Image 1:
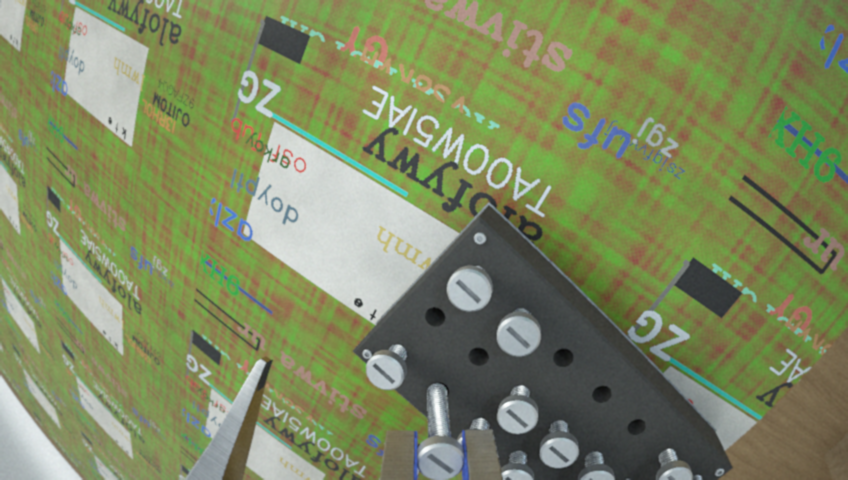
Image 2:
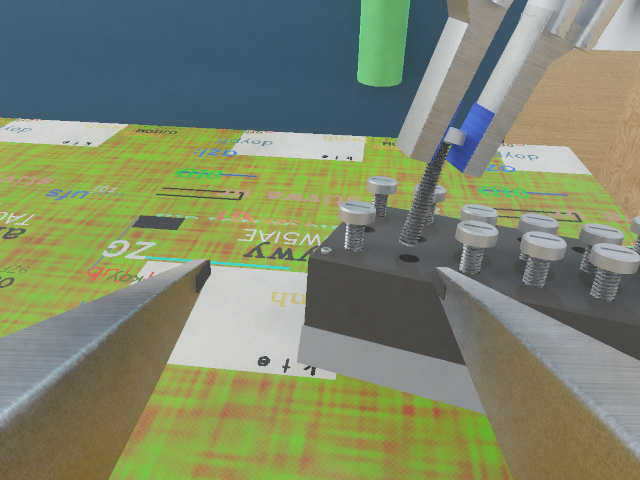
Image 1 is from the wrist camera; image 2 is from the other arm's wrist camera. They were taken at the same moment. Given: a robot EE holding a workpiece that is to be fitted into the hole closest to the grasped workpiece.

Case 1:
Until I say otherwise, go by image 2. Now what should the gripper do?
Swing the workpiece's back end 10° left and 10° toward the camera, pivoting on its tip. Move the workpiece 2 mm right and 2 mm toward the camera. Then guide it straight in.
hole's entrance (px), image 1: [439, 390]
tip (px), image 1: [436, 391]
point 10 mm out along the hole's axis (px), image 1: [434, 403]
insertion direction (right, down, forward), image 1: [0.24, -0.21, 0.95]
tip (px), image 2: [407, 244]
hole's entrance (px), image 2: [409, 258]
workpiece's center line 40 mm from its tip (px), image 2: [440, 147]
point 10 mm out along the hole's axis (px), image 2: [412, 235]
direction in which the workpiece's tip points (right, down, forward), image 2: [-0.28, 0.93, 0.25]
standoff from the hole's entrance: 5 mm
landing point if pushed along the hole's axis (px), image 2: [405, 255]
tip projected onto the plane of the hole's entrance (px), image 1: [439, 385]
